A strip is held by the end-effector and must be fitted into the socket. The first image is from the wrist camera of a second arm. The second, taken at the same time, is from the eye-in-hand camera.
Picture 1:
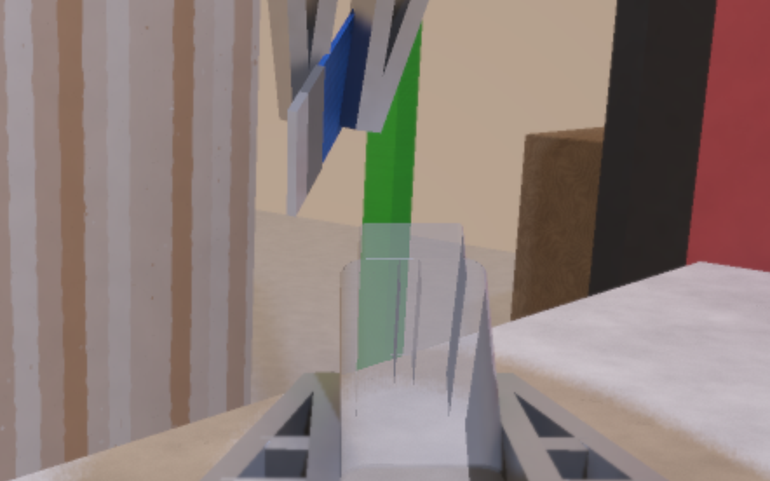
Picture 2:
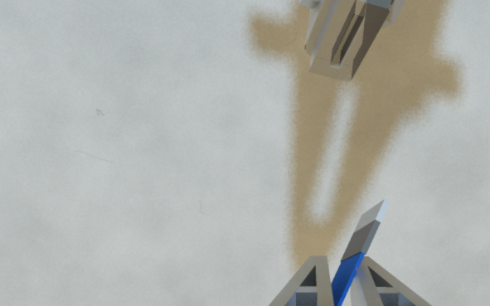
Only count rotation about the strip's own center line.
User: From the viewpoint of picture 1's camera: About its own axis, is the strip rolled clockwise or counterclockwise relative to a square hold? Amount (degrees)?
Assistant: 13° counterclockwise
